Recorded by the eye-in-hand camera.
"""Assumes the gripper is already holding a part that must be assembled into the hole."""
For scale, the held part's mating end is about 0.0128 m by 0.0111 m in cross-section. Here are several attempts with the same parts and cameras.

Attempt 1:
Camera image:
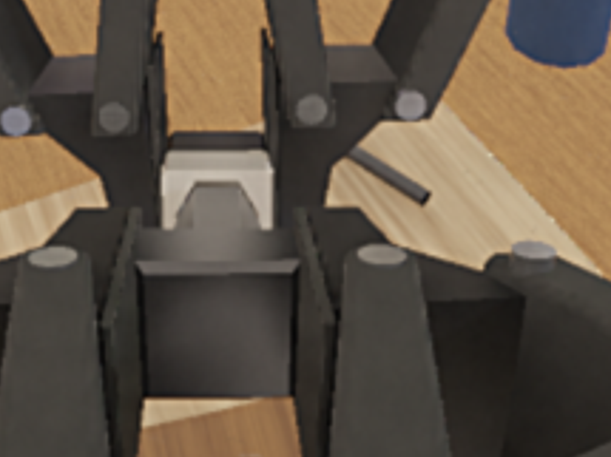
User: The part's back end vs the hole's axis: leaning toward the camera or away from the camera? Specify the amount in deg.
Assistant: 0°

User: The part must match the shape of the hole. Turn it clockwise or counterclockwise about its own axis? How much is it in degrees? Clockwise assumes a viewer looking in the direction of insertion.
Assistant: 0°

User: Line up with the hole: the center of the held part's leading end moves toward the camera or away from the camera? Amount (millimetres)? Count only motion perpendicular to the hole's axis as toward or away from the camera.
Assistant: 0 mm

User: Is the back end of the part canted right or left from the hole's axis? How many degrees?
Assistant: 0°

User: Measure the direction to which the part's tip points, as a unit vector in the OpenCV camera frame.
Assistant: [-0.03, -0.26, 0.97]

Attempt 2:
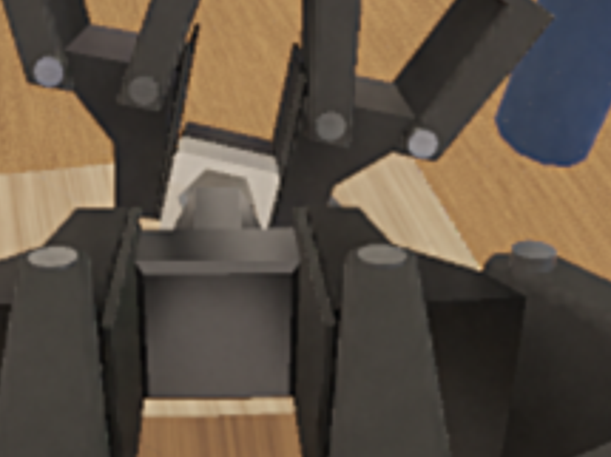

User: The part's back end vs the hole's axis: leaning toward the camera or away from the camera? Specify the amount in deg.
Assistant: Away, 2°

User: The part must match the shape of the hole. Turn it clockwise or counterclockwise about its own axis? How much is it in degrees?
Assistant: Clockwise, 13°

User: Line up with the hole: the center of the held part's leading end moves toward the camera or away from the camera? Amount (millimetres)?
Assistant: 0 mm

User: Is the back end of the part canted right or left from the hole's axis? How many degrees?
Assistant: Right, 1°

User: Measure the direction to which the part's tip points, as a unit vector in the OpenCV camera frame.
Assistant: [-0.03, -0.26, 0.97]

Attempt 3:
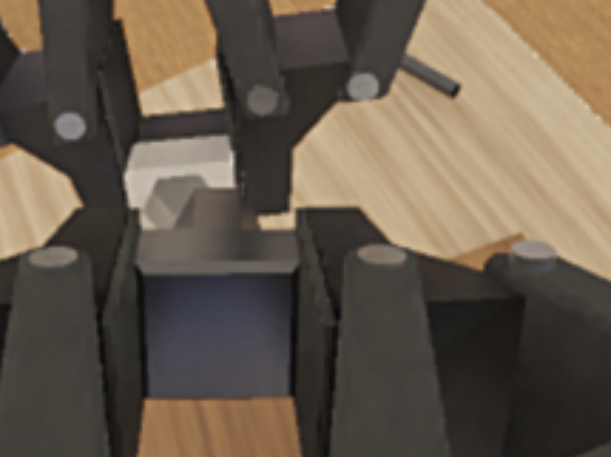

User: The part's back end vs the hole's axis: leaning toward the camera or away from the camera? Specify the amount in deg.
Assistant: Toward, 8°

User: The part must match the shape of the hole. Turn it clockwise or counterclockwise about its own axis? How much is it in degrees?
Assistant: Counterclockwise, 6°

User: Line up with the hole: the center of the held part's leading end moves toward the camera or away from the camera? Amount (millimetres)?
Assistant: Away, 1 mm

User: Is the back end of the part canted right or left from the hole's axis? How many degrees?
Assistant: Right, 1°

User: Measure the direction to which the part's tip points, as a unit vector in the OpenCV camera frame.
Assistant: [-0.03, -0.26, 0.97]

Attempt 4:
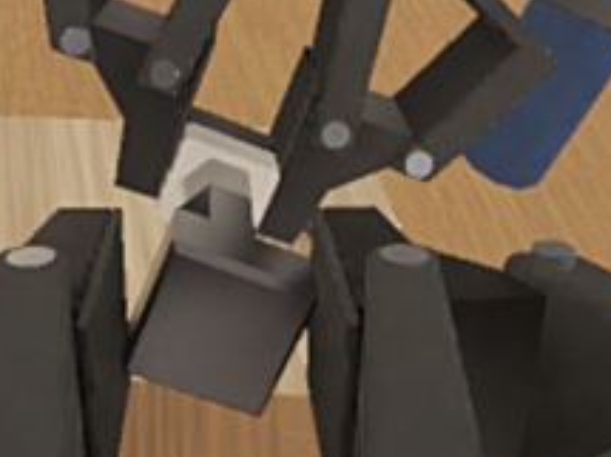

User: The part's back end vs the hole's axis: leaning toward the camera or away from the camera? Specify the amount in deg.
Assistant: 0°

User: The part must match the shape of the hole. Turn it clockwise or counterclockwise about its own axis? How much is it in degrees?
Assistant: 0°

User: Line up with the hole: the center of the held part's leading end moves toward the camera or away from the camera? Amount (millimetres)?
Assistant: 0 mm

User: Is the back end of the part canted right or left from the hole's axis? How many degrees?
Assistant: 0°

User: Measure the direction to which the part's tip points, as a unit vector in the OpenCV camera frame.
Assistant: [-0.03, -0.25, 0.97]

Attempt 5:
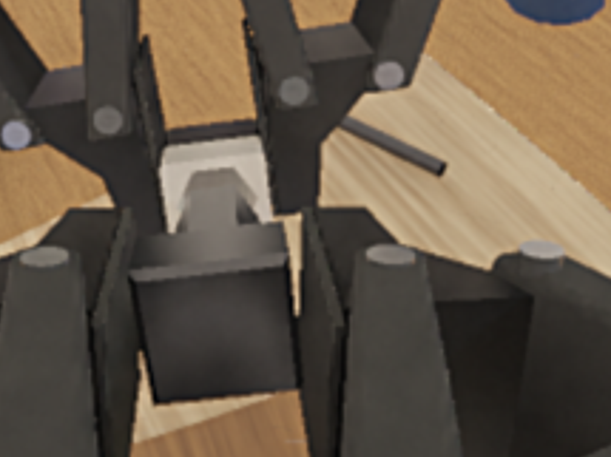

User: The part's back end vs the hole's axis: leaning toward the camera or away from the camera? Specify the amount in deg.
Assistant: 0°

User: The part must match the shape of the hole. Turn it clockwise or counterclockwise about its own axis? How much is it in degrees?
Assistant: 0°

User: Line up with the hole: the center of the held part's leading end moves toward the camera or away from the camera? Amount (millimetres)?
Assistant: 0 mm

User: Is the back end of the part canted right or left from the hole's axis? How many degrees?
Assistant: 0°

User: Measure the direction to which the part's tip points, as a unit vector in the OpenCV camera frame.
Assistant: [-0.03, -0.26, 0.97]

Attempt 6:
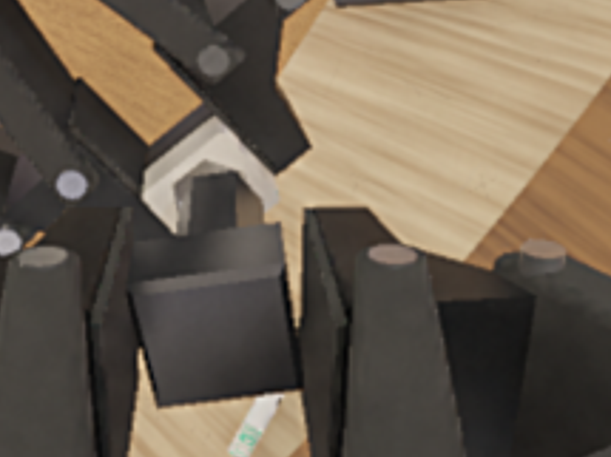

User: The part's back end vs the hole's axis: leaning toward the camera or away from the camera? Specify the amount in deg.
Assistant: Away, 3°

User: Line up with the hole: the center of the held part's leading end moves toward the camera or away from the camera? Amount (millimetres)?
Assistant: Away, 1 mm

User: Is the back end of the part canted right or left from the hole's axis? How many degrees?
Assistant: Left, 4°

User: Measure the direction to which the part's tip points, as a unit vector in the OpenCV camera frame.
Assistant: [-0.01, -0.35, 0.93]

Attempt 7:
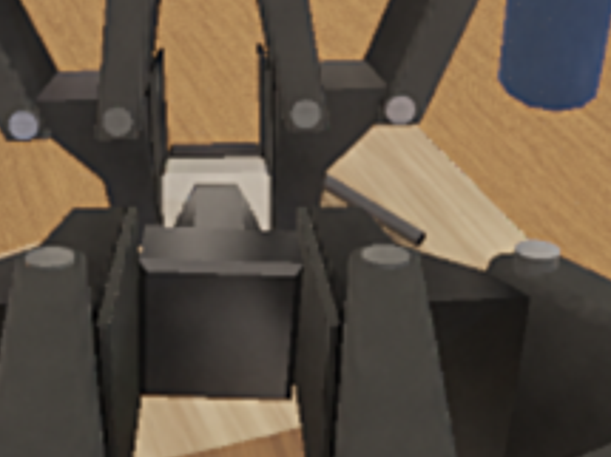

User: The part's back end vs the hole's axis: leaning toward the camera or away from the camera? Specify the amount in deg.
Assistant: Away, 4°

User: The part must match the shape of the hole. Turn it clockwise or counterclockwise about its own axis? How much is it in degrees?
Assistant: Counterclockwise, 3°

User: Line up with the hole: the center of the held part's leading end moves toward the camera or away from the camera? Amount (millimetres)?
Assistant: Away, 2 mm

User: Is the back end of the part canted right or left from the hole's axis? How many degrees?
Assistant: 0°

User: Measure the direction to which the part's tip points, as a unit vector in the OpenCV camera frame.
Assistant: [-0.03, -0.26, 0.97]
